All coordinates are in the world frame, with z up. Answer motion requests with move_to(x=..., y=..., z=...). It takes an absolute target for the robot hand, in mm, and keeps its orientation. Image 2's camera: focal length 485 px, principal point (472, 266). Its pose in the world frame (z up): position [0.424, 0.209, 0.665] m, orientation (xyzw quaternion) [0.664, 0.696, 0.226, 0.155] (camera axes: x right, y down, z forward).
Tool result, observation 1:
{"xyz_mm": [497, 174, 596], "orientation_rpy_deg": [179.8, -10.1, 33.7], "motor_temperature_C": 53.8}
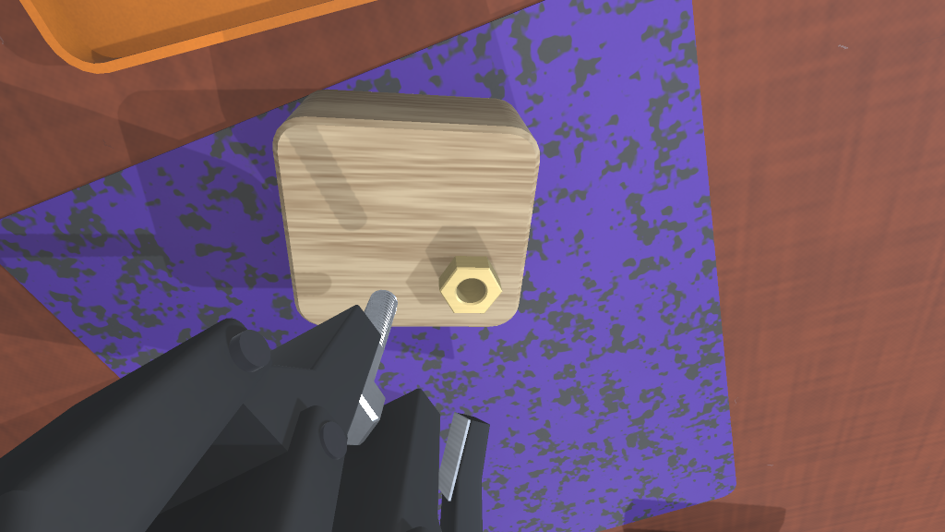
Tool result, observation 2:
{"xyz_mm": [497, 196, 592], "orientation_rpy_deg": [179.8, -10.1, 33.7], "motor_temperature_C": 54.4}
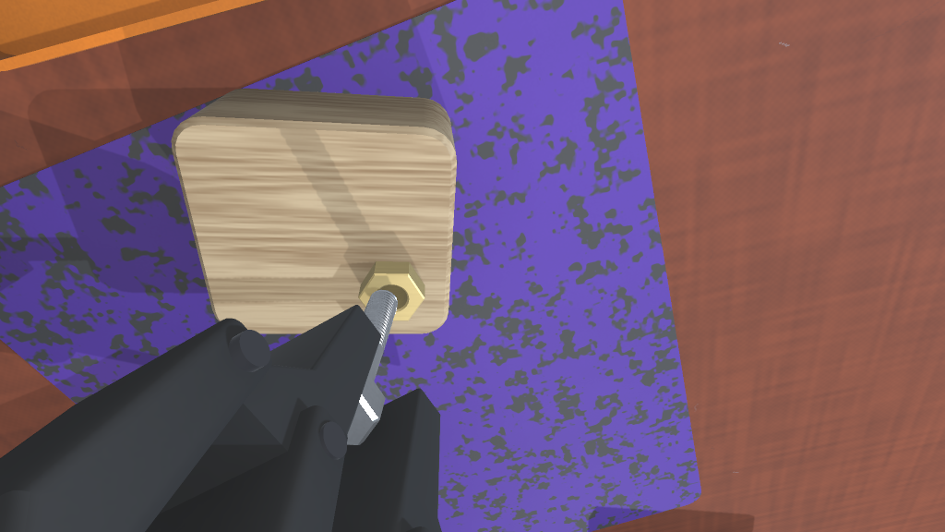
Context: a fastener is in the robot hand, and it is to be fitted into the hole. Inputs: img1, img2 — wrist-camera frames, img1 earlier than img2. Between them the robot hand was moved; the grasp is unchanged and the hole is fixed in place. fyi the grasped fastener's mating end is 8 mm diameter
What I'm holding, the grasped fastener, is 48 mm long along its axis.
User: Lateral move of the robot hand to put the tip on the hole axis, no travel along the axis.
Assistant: move_to(x=497, y=198, z=592)
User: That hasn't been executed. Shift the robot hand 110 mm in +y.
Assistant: move_to(x=497, y=306, z=592)
